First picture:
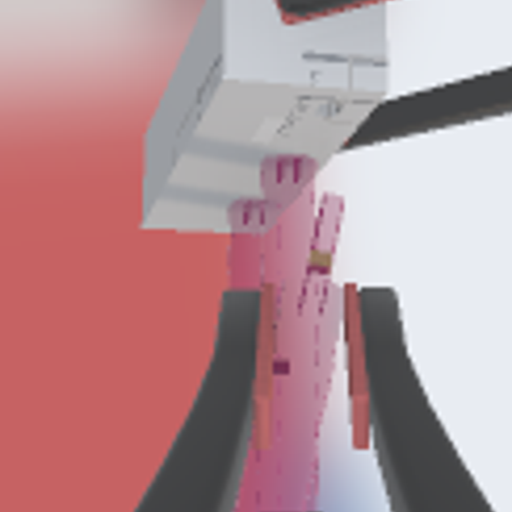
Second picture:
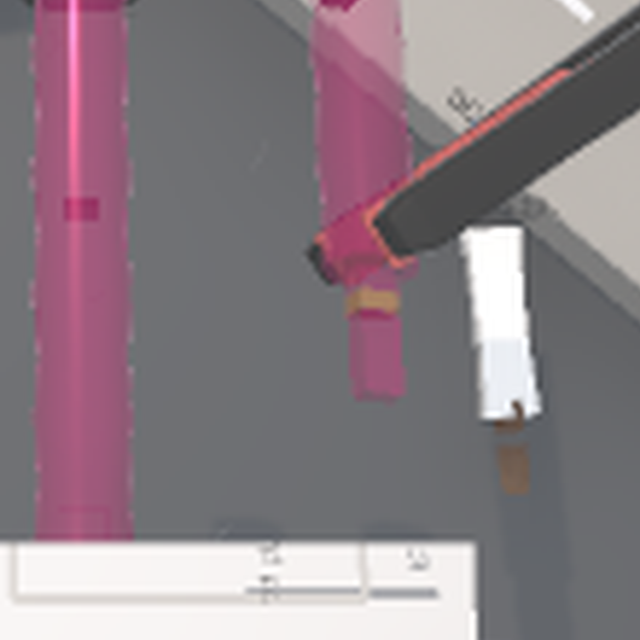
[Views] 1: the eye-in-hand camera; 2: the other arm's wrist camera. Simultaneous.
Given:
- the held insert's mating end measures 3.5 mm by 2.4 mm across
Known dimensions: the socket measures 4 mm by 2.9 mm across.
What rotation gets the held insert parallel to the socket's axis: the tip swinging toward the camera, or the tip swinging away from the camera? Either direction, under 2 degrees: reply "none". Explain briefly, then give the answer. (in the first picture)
If it were straight, the held insert would be seen about 74° from end-on
It's seen about 70° from end-on
Its back end leans 74 - 70 = 4° toward the camera, so its tip points away from the camera
=> Toward
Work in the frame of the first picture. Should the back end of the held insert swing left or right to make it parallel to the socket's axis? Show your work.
Tip at (333, 198)
30 mm back along its center line: (280, 453)
If it were straight, that would be at (337, 462)
The difference has a component of 56.5 px left
At about 9.15 px/mm, that's 56.5 / 9.15 = 6.2 mm
Its back end leans asin(6.2 / 30) = 12° that way, so its tip points right
=> Right
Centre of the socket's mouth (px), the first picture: (328, 110)
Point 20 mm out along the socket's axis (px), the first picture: (331, 269)
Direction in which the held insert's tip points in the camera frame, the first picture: [0.19, -0.86, 0.48]
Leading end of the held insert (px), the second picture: (378, 397)
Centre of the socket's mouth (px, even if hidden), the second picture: (358, 546)
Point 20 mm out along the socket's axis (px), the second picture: (350, 298)
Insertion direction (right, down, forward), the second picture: [0.00, 0.98, -0.18]
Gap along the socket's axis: 11.9 mm
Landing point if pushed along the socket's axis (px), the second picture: (383, 546)
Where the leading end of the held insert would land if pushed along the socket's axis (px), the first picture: (332, 105)
